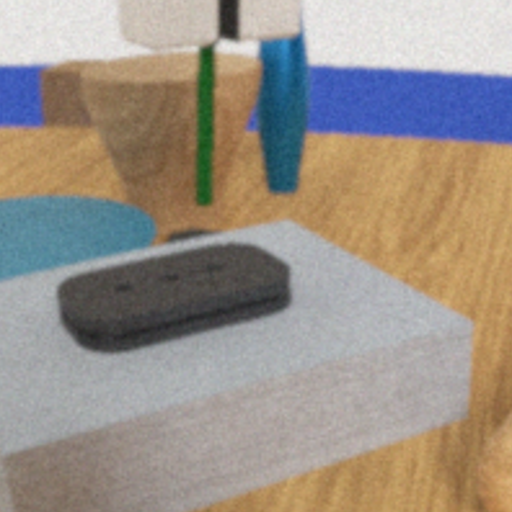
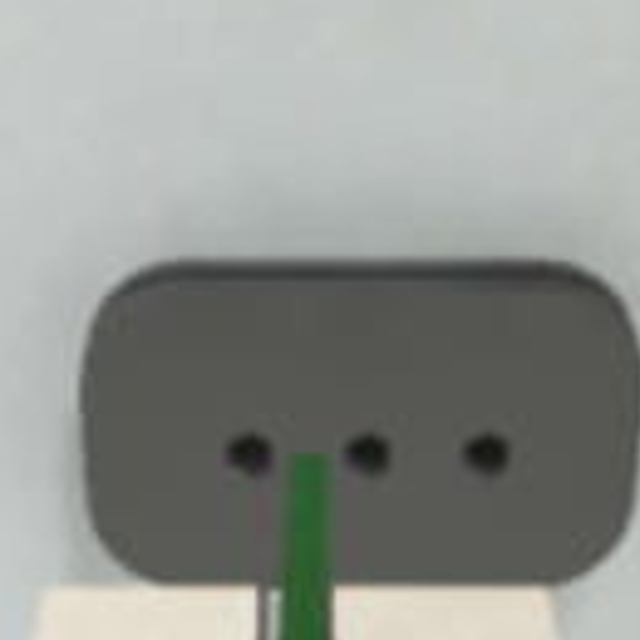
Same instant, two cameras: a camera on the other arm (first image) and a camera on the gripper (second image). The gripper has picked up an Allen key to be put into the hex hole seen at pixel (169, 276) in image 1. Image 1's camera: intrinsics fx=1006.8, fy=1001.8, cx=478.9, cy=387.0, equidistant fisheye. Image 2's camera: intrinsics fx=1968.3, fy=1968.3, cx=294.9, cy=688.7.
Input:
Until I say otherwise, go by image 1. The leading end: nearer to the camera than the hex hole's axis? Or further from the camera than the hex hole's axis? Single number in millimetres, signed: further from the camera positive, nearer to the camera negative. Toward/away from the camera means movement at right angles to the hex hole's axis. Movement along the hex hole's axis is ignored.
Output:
-5.6
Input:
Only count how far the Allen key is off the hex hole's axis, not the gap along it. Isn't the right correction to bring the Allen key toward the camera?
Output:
No
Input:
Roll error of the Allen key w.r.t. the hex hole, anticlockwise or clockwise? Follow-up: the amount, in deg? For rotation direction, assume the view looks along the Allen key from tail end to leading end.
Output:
Unclear from this view: probably between 26.0 degrees clockwise and 5.0 degrees anticlockwise. A closer look or another angle would help.
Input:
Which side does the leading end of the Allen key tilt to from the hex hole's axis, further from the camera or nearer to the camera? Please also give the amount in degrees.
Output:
Further, 2.0 degrees
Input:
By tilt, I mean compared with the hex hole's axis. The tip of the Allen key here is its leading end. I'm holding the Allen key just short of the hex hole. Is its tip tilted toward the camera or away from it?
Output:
Away from the camera.
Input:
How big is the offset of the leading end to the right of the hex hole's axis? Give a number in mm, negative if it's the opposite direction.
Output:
8.5
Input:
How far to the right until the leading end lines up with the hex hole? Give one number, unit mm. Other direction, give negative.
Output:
-8.5
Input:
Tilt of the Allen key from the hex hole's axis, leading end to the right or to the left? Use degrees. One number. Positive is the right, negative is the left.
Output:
-2.3
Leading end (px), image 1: (204, 204)
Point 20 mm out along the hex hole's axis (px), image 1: (164, 191)
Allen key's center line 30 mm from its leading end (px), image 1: (206, 66)
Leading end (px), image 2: (308, 469)
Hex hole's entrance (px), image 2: (368, 457)
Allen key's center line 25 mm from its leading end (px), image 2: (302, 620)
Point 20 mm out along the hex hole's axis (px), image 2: (376, 569)
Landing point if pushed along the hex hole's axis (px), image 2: (307, 373)
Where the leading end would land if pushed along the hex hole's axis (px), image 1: (208, 283)
